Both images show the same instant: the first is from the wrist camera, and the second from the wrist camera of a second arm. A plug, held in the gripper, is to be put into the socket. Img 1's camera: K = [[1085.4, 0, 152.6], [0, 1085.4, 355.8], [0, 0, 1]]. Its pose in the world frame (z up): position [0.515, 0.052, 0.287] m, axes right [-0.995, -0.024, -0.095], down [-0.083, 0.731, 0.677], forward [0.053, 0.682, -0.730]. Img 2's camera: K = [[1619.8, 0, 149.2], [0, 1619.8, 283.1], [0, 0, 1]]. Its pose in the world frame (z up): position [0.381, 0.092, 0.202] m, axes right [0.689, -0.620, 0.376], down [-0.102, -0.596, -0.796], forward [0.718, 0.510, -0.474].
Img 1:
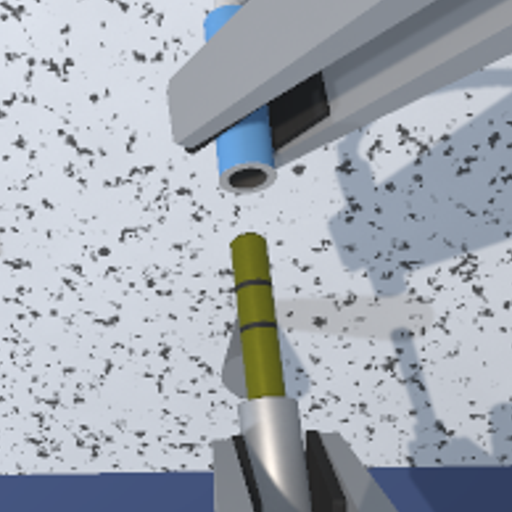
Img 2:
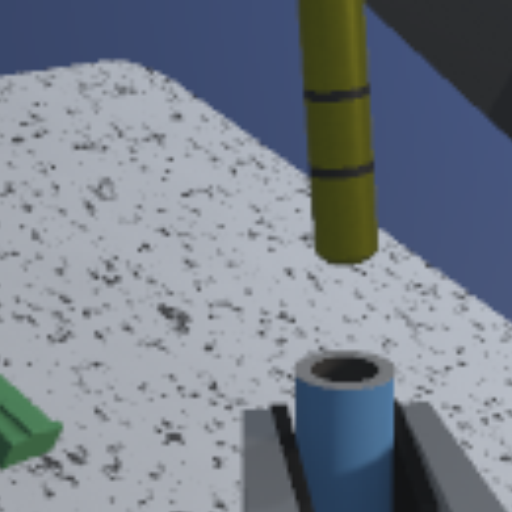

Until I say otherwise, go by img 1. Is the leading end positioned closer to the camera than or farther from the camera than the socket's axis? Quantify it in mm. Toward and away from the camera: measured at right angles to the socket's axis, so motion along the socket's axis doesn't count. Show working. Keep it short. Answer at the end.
Img 1: leading end at [247, 237], socket at [247, 178]
Img 2: leading end at [347, 259], socket at [344, 369]
Let g be the gap along the axis, d the offset away from img 1's camera, and s the offset to the right in img 1
s ≈ -1.2 mm
In img 1 it looks 10.0 mm out along the axis: 0.86 g + 0.52 d = 10.0
In img 2 it looks 0.1 mm across the axis (right is positive): -0.86 d - 0.51 s = 0.1
Solving: g = 11.3 mm, d = 0.6 mm
Answer: 0.6 mm farther

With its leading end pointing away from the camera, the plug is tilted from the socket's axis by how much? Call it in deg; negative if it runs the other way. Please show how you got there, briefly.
If it were straight, the plug would be seen about 62° from end-on
It's seen about 66° from end-on
Its tail end leans 66 - 62 = 4° farther from the camera, so its leading end points closer to the camera
Answer: -4
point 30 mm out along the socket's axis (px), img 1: [265, 334]
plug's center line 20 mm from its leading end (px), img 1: [260, 347]
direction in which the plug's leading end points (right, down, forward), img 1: [-0.08, -0.95, 0.31]
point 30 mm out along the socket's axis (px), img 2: [347, 76]
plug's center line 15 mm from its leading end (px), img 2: [337, 110]
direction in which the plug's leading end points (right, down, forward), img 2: [0.10, 0.95, 0.29]
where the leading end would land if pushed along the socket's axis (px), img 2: [346, 364]
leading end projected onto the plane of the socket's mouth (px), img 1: [241, 181]
